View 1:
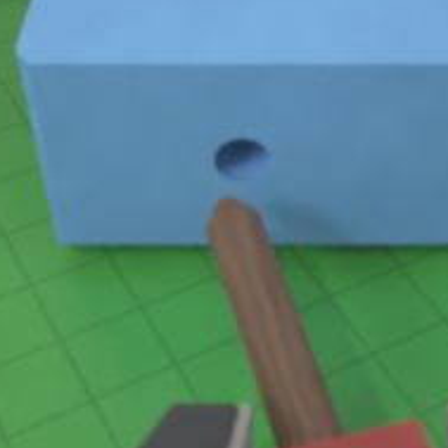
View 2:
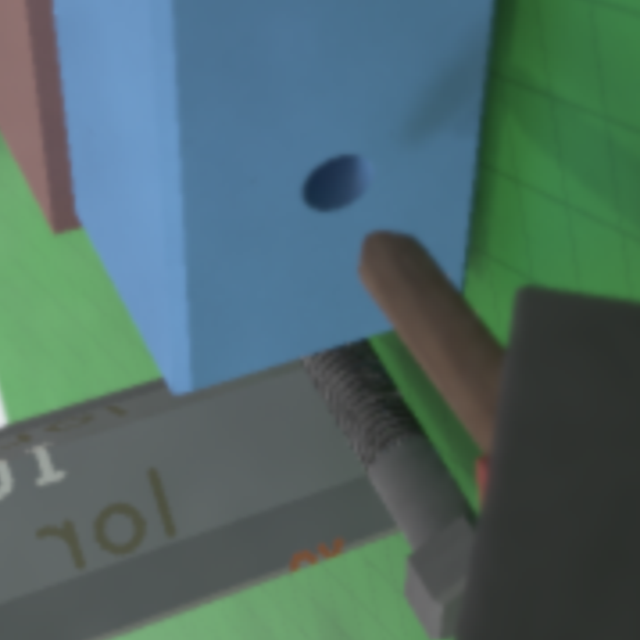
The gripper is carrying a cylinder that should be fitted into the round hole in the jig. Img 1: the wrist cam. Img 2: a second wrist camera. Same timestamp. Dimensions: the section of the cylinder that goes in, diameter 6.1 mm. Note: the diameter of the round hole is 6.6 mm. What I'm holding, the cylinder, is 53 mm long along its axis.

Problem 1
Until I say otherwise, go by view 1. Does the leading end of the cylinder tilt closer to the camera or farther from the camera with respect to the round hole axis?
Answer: farther

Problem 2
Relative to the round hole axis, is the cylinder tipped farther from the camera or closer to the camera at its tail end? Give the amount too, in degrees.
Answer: 7 degrees closer

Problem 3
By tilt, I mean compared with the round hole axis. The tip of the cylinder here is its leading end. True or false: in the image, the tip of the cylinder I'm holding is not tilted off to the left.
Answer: False

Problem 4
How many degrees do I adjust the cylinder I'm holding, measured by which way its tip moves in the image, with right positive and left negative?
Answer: 16°

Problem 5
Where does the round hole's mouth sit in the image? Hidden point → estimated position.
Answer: [243, 161]

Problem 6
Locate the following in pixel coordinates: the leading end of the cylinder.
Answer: [227, 206]

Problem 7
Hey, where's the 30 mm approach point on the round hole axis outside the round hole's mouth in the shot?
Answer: [223, 371]

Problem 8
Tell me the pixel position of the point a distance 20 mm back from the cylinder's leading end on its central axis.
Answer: [271, 331]

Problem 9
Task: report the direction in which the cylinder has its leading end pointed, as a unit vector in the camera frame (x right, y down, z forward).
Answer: [-0.29, -0.57, 0.77]

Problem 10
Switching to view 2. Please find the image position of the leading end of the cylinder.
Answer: [377, 244]

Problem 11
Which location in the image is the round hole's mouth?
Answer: [337, 183]

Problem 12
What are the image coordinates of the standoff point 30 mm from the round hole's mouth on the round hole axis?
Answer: [496, 434]

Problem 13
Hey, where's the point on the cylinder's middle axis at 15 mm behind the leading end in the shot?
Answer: [443, 331]

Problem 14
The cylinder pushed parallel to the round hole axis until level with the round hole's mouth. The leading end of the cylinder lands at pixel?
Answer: [345, 192]

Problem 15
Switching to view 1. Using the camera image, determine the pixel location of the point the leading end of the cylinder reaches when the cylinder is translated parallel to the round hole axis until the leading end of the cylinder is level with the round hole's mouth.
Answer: [231, 166]
